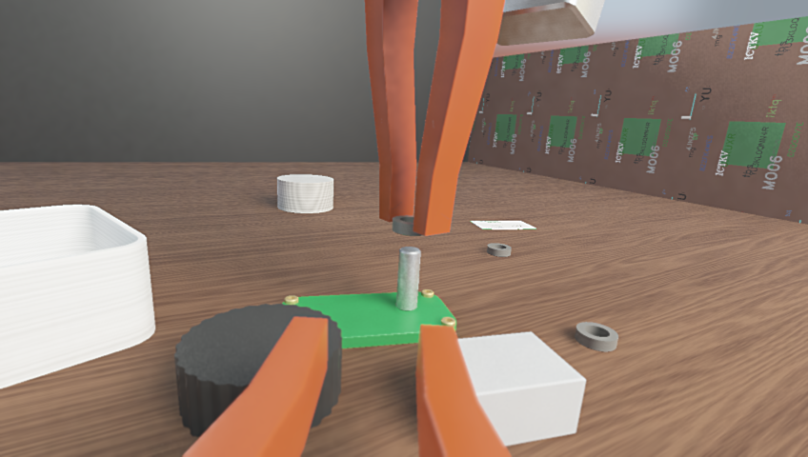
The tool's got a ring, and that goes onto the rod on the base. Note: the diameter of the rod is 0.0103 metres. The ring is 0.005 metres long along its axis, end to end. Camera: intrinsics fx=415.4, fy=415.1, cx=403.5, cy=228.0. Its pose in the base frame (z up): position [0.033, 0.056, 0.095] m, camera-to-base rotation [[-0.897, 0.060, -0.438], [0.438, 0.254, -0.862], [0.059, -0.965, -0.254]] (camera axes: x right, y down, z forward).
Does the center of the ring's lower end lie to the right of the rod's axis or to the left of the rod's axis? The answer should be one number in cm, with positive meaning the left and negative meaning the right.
0.0

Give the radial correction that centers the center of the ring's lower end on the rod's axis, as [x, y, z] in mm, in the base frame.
[-0.2, -0.1, 0.0]

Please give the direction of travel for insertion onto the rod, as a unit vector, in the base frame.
[0.00, 0.00, -1.00]

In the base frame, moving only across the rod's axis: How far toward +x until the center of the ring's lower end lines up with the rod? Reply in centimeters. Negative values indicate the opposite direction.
0.0

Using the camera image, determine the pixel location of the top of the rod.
(410, 249)

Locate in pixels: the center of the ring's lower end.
(411, 231)

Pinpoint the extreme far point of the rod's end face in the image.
(410, 246)

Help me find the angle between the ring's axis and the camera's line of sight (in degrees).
75

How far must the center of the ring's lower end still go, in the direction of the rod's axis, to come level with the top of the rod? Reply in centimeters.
0.9 cm

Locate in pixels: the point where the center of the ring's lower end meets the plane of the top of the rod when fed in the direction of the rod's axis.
(409, 249)

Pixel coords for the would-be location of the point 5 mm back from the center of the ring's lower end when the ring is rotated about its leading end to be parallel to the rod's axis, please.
(411, 220)

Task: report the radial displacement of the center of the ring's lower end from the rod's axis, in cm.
0.0
